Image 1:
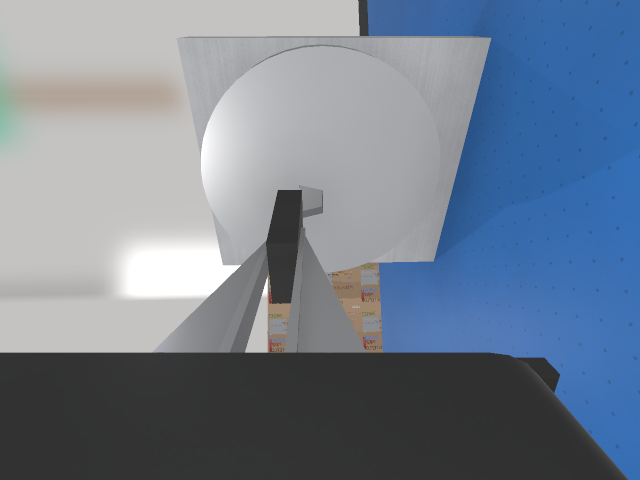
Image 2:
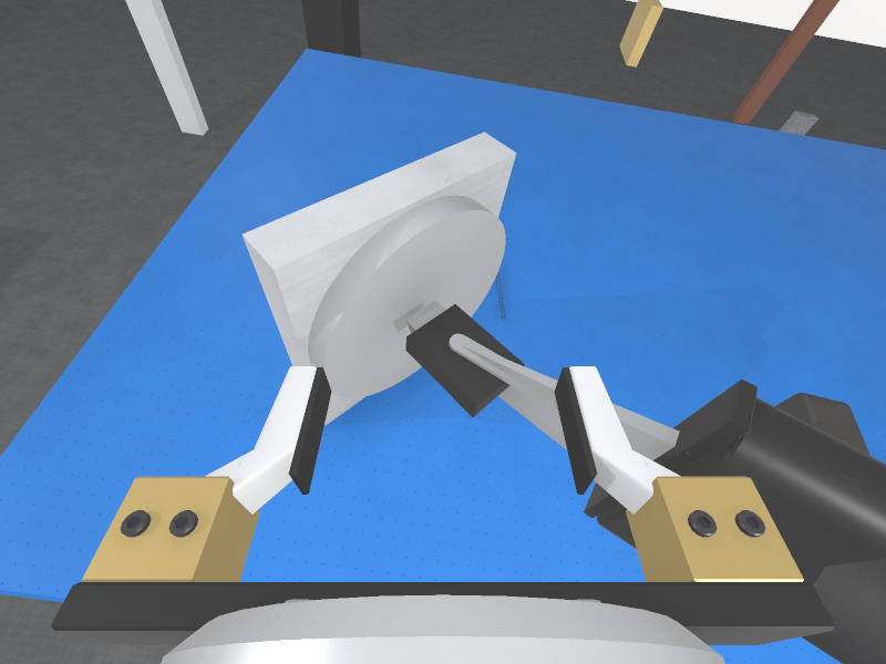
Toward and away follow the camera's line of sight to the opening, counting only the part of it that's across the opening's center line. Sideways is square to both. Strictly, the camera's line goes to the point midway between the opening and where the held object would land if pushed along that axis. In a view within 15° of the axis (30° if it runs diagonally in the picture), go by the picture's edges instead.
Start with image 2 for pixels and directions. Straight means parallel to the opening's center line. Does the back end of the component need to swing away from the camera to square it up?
Yes
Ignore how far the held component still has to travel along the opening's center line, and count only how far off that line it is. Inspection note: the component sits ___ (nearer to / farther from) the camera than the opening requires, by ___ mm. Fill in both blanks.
Nearer to, 11 mm
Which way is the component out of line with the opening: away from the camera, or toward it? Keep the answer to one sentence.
It is out of line toward the camera.
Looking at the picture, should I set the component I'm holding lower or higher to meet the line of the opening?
lower
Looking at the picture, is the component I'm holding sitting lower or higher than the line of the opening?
higher
